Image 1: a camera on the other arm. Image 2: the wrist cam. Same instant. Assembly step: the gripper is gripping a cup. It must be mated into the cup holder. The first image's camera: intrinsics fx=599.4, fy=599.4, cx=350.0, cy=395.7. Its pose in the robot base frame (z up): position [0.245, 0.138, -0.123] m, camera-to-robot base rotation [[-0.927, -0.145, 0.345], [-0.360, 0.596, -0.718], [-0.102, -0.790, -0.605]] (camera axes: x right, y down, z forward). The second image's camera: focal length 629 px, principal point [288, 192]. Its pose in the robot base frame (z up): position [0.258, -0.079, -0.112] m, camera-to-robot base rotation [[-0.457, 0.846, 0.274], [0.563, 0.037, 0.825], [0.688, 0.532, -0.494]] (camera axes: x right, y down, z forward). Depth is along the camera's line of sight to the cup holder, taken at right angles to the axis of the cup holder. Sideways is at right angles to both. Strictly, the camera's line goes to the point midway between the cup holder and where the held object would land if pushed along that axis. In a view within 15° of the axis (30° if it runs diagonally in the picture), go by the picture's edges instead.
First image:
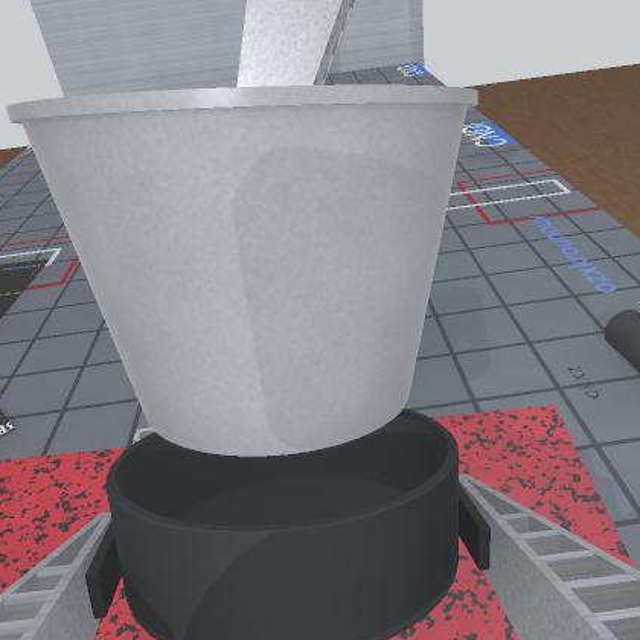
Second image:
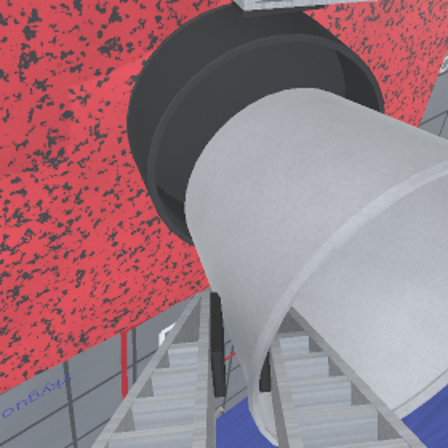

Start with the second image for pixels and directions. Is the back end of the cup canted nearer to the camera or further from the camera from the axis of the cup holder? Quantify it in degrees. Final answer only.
4.0° further
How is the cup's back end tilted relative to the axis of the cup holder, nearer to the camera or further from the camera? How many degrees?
4.0° further
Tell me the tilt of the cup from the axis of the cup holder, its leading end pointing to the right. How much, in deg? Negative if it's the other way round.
-6.3
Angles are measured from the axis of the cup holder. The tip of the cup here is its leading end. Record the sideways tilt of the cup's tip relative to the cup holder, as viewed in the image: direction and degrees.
Left, 6.3°
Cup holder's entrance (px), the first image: [286, 447]
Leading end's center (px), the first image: [279, 392]
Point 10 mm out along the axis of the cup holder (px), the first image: [282, 400]
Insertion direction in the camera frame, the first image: [0.05, 0.96, 0.28]
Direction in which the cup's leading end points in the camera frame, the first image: [0.04, 0.91, 0.40]
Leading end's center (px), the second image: [279, 181]
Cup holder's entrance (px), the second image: [274, 156]
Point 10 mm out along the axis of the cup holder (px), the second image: [289, 176]
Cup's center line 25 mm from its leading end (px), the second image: [334, 237]
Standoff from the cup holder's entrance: 11 mm
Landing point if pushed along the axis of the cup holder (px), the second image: [263, 160]
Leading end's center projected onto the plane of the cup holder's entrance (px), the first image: [284, 441]
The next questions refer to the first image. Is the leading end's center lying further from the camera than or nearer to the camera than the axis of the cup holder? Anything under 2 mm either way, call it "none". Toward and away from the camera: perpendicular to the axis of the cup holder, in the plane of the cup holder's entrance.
Further
